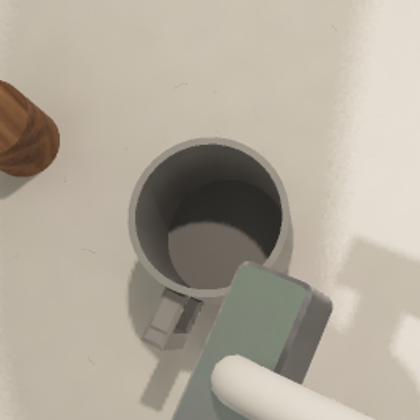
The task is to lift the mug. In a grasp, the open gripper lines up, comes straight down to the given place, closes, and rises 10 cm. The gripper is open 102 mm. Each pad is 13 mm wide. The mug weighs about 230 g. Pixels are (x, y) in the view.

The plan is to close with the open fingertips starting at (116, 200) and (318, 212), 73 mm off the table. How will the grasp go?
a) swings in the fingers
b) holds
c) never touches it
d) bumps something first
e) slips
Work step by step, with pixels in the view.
Way in: clear.
The fingers overlap it by 25 mm from their tips.
Width at the pads: 74 mm
Once gripped, the pads press on it head-on.
Weight: about 230 g
Center of mass: (215, 240), 15 mm horizontally from the middle of where it's gripped
The pads can hold that.
Answer: b
